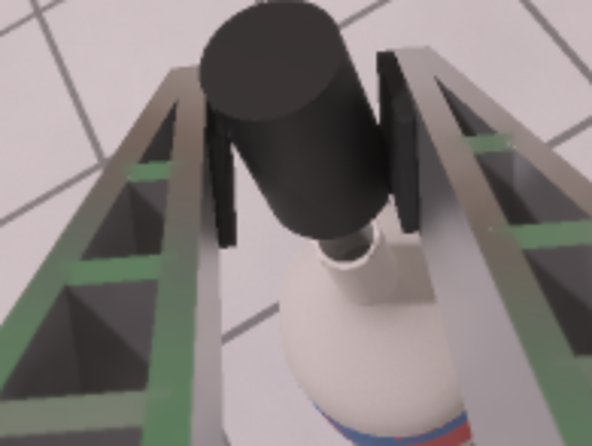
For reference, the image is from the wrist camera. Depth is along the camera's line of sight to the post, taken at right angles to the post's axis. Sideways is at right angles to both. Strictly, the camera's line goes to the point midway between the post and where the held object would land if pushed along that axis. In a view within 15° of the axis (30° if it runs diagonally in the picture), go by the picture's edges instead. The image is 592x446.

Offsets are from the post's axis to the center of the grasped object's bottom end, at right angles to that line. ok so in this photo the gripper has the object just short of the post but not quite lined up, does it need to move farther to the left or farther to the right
farther to the left
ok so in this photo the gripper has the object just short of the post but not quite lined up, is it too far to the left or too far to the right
too far to the right
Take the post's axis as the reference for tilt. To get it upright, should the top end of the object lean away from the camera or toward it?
toward
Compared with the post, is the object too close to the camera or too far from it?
Too close
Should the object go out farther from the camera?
Yes
